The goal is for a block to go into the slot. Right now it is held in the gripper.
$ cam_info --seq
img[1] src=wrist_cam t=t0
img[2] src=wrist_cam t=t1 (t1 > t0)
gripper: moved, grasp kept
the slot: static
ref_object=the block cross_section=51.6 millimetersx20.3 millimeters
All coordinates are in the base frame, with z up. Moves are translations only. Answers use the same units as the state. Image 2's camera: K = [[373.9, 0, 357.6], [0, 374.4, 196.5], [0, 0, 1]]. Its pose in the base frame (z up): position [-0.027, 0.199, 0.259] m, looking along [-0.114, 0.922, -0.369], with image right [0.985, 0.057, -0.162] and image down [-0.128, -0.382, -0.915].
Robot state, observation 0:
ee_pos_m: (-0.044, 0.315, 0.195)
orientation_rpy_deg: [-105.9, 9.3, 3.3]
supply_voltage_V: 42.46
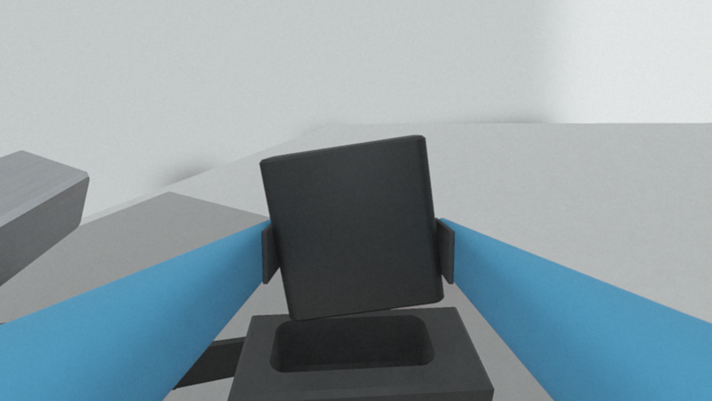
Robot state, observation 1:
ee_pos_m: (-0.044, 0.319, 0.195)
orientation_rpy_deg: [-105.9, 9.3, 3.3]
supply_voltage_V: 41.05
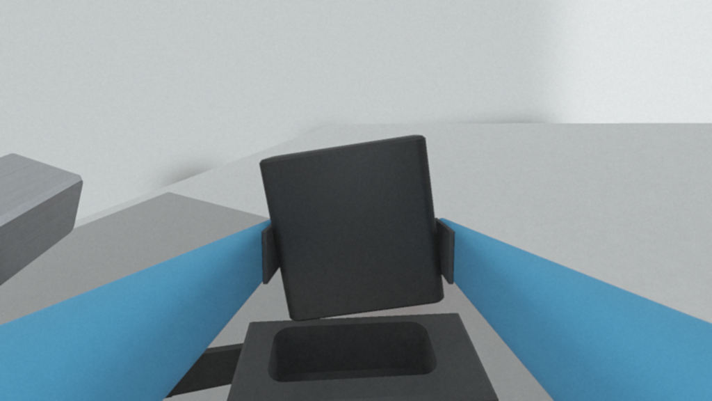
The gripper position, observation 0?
(-0.044, 0.315, 0.195)

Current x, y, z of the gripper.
(-0.044, 0.319, 0.195)
